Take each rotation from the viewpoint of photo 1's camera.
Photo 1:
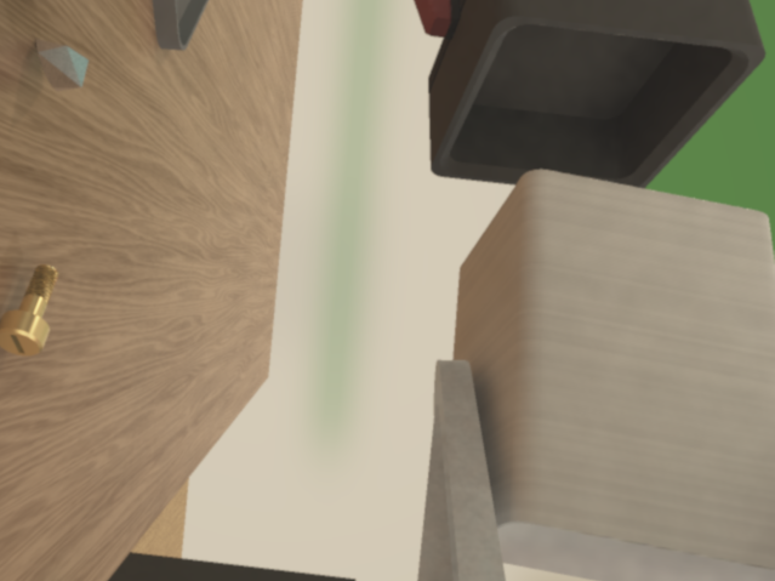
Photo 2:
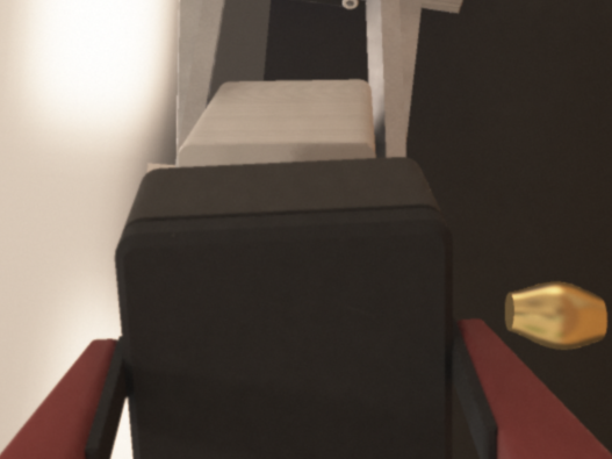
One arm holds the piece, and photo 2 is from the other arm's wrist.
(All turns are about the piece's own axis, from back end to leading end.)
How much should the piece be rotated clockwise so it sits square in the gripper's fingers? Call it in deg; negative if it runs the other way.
-10
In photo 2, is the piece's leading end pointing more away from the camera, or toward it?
Toward
